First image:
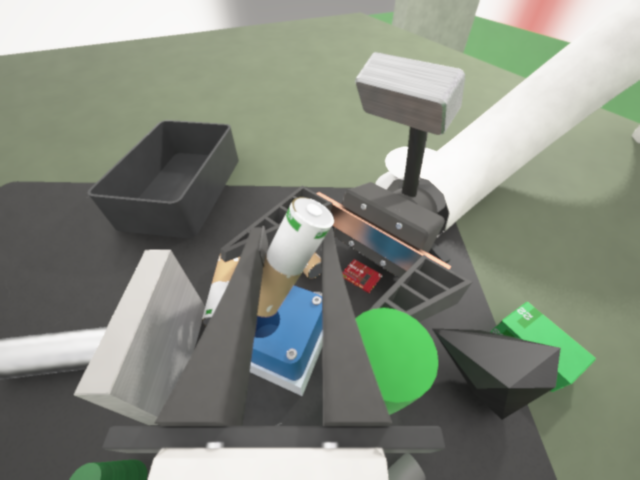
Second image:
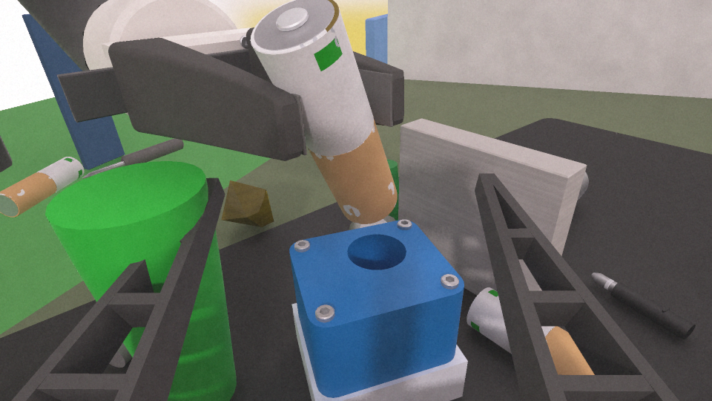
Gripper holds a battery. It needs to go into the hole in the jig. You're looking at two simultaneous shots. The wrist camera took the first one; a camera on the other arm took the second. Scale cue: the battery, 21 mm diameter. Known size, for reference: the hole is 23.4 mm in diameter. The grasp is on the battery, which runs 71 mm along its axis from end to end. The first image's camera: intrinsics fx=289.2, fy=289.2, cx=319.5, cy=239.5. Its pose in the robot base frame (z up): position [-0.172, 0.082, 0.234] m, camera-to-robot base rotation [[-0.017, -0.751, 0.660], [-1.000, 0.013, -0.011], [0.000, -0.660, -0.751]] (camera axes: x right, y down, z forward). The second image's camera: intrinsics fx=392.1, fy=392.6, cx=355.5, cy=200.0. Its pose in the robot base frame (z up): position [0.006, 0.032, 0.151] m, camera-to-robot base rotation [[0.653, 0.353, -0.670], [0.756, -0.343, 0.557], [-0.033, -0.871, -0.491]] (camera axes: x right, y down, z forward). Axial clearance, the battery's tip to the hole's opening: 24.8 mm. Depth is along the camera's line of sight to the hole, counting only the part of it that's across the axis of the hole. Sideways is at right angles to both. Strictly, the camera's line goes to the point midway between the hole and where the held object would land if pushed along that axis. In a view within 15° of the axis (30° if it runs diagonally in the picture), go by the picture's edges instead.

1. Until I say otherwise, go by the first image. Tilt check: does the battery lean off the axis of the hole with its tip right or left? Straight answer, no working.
left

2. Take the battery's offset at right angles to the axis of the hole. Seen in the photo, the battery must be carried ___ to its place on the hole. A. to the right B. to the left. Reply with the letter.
B

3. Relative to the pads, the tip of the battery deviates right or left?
left

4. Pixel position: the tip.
x=262, y=301

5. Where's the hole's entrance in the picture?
x=262, y=320

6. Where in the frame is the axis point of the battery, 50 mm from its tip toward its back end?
x=296, y=242

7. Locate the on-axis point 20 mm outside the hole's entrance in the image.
x=257, y=305

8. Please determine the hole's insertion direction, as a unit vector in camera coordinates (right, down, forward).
[0.00, 0.66, 0.75]

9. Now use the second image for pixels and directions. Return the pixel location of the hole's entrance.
x=376, y=251

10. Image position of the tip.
x=368, y=199

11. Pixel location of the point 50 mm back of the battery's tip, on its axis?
x=323, y=92

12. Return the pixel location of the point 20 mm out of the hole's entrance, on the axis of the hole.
x=376, y=207

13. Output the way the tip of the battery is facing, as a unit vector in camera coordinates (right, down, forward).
[0.26, 0.56, 0.79]

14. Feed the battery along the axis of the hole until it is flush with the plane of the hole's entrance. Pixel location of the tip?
x=369, y=254

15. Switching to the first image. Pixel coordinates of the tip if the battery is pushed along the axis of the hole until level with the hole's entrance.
x=267, y=320

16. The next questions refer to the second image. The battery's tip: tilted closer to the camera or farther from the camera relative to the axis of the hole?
farther

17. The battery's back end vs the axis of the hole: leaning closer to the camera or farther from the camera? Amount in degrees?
closer, 25 deg
